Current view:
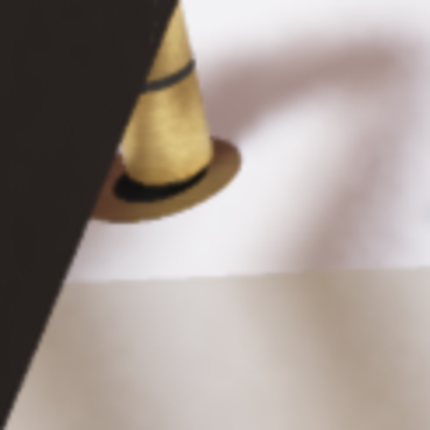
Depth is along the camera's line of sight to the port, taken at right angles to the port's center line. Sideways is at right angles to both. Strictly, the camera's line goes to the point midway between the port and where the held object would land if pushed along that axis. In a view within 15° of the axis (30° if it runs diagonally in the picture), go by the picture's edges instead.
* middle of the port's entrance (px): [160, 178]
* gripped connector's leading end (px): [171, 168]
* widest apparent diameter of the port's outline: 98 px
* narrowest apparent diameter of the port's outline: 43 px
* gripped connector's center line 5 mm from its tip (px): [160, 115]
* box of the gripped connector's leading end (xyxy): [141, 152, 201, 186]
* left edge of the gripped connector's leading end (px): [141, 176]
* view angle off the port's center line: 61°
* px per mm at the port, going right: 14.1

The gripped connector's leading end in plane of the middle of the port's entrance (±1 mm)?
yes
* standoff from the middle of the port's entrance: 0 mm
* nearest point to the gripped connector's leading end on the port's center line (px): [160, 174]

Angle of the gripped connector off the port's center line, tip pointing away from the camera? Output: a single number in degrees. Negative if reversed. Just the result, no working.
5

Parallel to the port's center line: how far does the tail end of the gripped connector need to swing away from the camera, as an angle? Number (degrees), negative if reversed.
5

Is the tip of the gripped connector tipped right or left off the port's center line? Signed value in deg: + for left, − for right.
1

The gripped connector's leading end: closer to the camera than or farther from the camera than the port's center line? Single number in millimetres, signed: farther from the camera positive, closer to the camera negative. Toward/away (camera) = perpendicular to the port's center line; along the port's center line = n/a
0

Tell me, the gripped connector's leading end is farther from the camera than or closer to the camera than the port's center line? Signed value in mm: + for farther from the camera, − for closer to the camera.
0
